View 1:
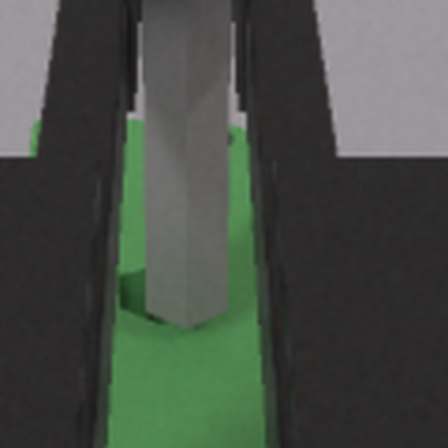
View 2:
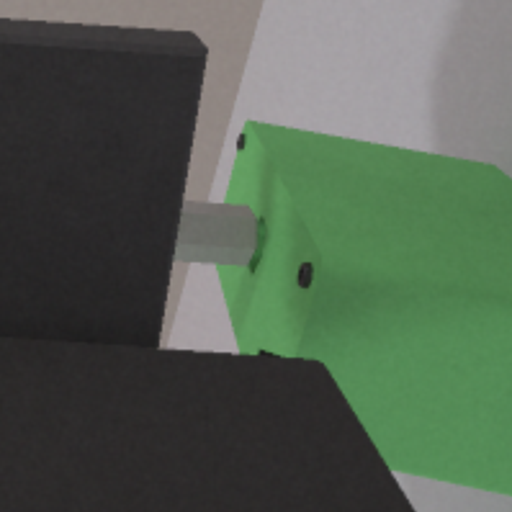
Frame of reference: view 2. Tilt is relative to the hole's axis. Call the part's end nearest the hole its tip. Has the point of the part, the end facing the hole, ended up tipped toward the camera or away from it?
Away from it

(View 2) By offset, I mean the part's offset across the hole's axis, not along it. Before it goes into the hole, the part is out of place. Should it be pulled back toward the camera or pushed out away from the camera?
Pushed out

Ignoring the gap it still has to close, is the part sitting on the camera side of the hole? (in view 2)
Yes

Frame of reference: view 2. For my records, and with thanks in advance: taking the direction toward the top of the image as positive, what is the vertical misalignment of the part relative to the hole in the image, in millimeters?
+1.7 mm

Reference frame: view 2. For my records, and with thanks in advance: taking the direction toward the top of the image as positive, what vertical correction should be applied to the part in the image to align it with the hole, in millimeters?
-1.7 mm

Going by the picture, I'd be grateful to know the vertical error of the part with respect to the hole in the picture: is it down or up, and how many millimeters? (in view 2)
Up, 1.7 mm

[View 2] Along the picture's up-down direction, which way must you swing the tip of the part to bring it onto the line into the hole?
Downward
